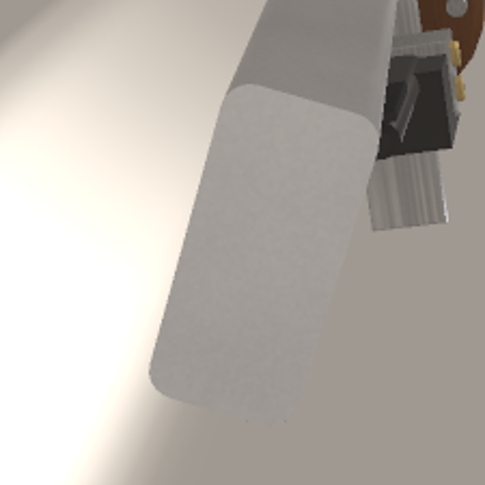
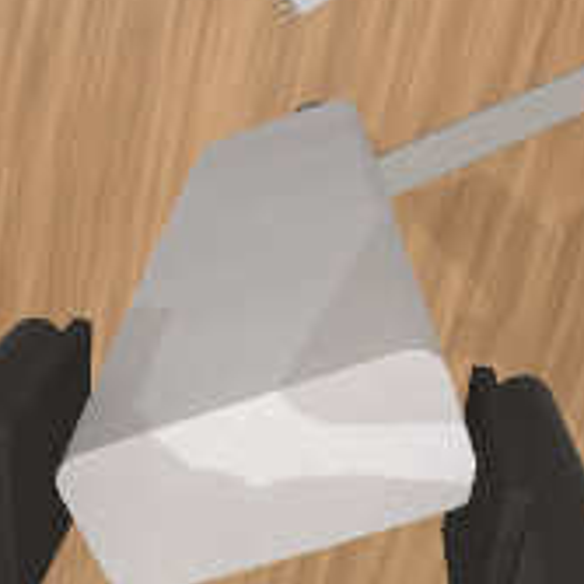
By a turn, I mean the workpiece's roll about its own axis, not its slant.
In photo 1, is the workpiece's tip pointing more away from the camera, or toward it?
Toward
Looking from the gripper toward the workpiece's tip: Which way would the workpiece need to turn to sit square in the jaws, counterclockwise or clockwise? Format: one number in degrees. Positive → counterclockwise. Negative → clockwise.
-25
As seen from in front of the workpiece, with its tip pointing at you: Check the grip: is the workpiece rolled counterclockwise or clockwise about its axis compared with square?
Clockwise
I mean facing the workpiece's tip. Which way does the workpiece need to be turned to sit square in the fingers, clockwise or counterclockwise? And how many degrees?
Counterclockwise, 25°
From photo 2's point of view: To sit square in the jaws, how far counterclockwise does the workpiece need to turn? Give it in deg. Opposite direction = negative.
-25
